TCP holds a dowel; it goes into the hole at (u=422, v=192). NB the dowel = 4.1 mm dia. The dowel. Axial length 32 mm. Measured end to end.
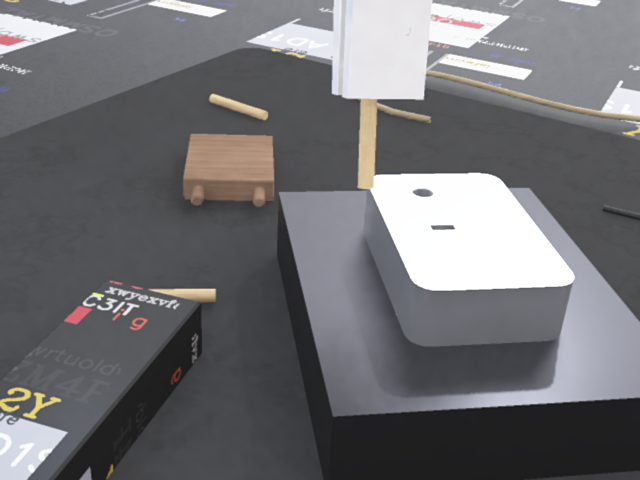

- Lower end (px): x=365, y=187
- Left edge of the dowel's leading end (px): x=357, y=187
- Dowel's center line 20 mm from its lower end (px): x=368, y=107
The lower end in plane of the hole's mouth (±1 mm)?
No
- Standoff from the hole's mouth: 0.0091 m
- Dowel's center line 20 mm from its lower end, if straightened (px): x=372, y=113
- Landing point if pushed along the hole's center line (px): x=362, y=219
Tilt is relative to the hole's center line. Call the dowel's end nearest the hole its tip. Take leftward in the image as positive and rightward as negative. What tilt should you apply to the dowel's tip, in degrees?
4°
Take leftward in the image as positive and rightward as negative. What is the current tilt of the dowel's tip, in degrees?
-4°
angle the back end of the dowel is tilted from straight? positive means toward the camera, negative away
-17°
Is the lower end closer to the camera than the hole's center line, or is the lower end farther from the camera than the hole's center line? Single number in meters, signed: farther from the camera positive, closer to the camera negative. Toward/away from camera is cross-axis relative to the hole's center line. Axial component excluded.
-0.0196
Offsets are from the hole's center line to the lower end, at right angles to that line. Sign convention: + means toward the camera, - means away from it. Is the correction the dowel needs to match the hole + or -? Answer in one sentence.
The correction is -.
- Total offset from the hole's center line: 0.0248 m
